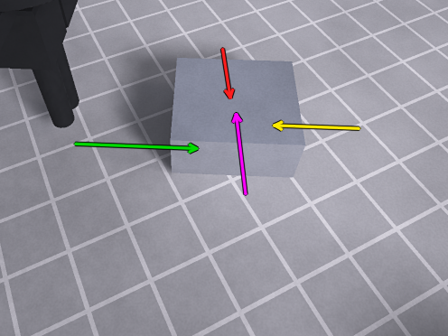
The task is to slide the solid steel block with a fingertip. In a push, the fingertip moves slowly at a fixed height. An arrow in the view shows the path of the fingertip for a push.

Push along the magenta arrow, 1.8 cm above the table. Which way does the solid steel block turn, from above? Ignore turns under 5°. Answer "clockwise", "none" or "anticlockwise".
none
